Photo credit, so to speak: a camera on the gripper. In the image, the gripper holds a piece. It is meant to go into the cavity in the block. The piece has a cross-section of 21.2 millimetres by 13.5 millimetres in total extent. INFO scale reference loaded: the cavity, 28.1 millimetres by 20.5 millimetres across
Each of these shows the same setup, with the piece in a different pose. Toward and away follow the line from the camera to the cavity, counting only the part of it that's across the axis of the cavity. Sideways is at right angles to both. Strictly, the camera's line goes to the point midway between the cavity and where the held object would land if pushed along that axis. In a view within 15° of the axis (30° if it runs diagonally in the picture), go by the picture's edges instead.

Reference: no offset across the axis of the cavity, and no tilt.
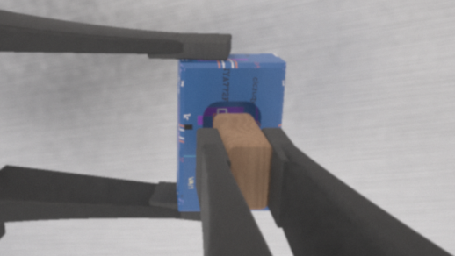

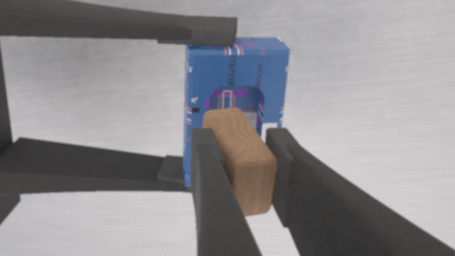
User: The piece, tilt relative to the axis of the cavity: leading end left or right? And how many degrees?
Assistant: 9 deg left
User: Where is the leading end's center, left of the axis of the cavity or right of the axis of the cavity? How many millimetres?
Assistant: 6.7 mm left
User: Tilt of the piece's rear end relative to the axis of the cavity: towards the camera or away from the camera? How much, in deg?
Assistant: 12 deg away
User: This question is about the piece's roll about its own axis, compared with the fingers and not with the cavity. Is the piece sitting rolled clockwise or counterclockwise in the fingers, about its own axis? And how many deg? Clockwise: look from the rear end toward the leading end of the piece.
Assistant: 1 deg clockwise
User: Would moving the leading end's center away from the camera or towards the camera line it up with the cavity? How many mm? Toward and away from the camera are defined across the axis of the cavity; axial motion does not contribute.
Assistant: 4.5 mm away
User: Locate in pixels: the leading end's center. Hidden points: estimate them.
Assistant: (219, 133)
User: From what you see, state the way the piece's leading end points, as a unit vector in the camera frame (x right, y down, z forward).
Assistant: [-0.21, -0.53, 0.82]

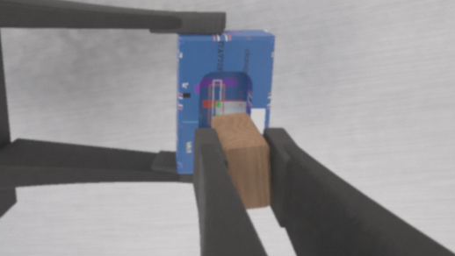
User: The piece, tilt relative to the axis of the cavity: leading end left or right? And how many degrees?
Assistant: 0 deg
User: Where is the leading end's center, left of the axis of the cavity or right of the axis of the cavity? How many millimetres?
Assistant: 3.2 mm left
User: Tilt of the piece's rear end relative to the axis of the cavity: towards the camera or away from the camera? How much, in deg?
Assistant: 0 deg
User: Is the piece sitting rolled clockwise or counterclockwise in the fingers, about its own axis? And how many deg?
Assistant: 7 deg counterclockwise
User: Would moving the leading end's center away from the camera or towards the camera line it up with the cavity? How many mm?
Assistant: 5.3 mm towards
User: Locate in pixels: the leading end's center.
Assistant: (232, 141)
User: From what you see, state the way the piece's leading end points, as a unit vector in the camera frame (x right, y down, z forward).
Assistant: [0.01, -0.31, 0.95]

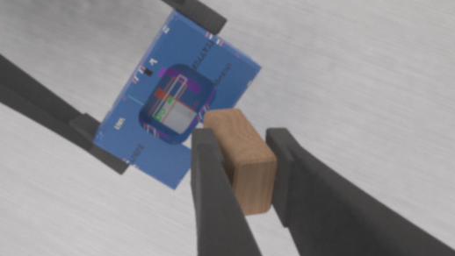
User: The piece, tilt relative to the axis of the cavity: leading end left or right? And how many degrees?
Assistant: 8 deg left
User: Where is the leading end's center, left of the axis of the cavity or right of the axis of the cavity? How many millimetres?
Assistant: 11.5 mm right
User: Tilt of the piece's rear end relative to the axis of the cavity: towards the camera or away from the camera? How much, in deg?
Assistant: 16 deg away
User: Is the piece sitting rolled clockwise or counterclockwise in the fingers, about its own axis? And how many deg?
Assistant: 1 deg clockwise
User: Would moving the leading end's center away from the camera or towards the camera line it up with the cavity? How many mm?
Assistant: 12.3 mm towards
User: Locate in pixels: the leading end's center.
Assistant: (219, 134)
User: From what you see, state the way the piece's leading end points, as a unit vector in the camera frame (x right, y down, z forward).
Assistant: [-0.20, -0.50, 0.84]

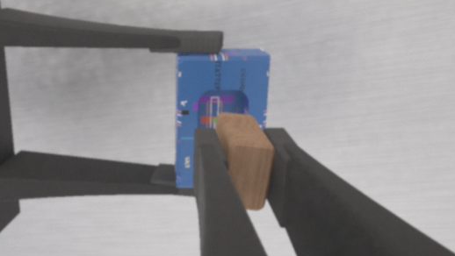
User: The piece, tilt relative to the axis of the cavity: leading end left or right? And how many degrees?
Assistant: 0 deg
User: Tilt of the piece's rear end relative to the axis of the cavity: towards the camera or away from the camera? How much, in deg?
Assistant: 0 deg
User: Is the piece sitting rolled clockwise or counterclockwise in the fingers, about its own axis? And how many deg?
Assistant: 7 deg clockwise
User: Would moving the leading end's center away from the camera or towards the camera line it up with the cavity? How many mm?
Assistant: 2.2 mm away
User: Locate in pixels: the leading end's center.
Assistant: (231, 141)
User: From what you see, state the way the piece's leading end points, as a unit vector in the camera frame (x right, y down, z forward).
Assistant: [0.01, -0.31, 0.95]

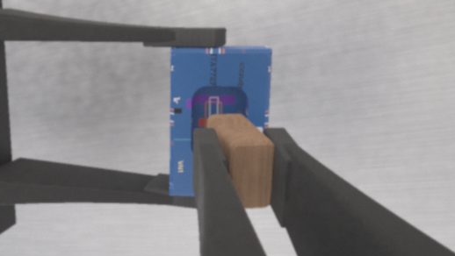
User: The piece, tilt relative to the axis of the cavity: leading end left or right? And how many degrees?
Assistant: 13 deg left
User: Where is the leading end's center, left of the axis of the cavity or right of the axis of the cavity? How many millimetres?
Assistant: 1.9 mm right
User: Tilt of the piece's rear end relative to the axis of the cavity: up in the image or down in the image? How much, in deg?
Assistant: 4 deg down
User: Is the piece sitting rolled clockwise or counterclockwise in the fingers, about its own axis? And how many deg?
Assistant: 0 deg
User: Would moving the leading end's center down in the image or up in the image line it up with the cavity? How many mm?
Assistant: 4.5 mm up
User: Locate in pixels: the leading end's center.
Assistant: (224, 142)
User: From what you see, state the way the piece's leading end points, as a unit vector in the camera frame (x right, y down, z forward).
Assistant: [-0.11, -0.29, 0.95]

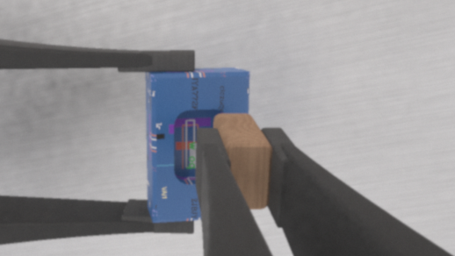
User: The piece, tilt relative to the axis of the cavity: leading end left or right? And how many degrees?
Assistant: 7 deg right
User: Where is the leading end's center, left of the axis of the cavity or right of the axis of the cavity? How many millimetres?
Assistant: 8.8 mm right
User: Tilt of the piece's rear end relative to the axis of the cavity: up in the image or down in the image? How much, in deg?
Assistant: 6 deg down
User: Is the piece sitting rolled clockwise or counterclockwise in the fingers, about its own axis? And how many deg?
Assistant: 0 deg
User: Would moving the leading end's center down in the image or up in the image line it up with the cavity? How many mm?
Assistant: 3.9 mm down
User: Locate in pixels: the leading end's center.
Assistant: (231, 141)
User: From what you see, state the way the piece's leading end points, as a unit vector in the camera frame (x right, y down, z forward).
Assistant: [0.01, -0.31, 0.95]

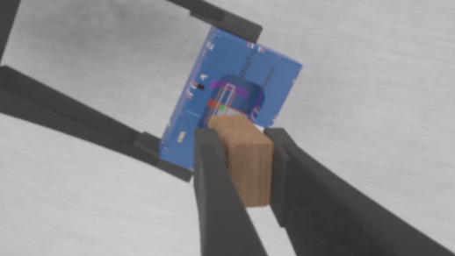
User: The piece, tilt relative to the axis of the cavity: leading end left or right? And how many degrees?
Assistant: 5 deg left
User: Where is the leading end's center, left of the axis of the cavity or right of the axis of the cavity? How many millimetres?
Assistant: 6.5 mm left
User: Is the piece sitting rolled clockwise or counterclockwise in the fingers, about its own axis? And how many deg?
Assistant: 0 deg
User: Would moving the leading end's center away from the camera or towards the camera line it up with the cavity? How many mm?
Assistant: 2.0 mm towards
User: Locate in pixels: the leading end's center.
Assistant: (226, 143)
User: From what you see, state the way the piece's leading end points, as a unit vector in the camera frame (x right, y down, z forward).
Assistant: [-0.08, -0.27, 0.96]
